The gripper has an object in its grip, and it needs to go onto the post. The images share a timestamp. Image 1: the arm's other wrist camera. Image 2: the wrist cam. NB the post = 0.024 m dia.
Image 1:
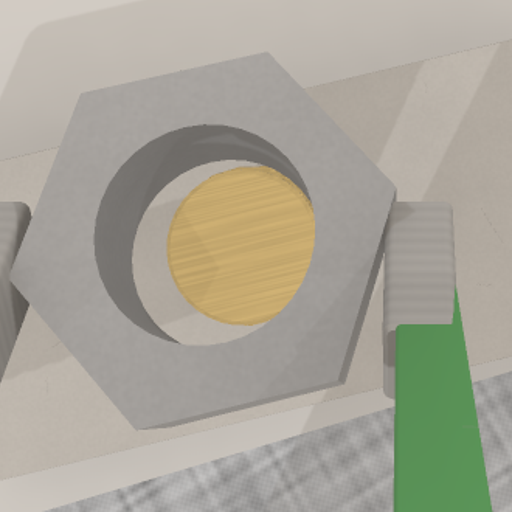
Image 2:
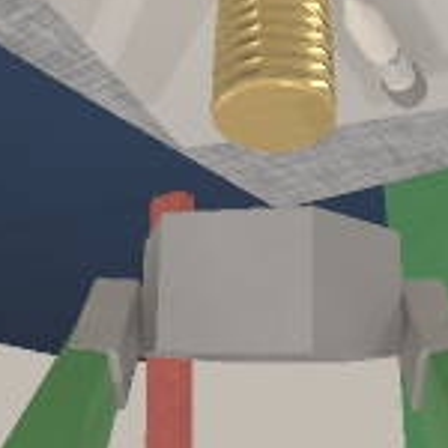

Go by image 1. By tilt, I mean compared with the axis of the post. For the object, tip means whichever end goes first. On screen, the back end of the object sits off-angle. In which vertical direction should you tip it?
Down
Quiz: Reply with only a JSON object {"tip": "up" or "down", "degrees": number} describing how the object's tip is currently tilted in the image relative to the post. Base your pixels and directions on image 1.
{"tip": "down", "degrees": 12}
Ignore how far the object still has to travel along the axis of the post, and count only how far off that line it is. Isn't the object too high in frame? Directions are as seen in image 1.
Yes
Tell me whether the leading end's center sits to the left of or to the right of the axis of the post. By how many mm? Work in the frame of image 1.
Right, 1.3 mm
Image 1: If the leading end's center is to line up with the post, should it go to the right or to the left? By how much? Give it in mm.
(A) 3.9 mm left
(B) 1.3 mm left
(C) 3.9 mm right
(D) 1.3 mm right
B
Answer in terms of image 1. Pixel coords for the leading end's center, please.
(228, 254)
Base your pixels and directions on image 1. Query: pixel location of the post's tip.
(243, 247)
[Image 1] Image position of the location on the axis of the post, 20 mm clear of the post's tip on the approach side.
(222, 259)
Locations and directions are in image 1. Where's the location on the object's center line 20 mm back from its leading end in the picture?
(205, 232)
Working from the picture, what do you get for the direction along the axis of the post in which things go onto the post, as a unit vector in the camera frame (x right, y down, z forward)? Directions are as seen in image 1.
[0.00, 0.09, 1.00]
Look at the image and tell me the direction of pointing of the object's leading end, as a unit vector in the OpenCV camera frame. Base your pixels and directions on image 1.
[-0.01, 0.29, 0.96]
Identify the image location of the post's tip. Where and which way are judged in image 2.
(274, 120)
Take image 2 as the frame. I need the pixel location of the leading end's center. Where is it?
(266, 237)
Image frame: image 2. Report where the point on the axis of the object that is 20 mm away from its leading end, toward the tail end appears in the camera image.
(265, 356)
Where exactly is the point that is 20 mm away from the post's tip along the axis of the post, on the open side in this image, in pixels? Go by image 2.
(274, 218)
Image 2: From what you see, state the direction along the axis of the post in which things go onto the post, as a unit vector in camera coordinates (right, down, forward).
[0.00, -0.83, 0.56]
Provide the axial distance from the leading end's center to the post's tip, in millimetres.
23.1 mm
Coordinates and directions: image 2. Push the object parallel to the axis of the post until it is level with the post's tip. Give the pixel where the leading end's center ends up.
(267, 123)
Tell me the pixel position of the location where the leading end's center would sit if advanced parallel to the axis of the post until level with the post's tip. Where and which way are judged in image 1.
(252, 241)
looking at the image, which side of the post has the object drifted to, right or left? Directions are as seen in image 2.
left
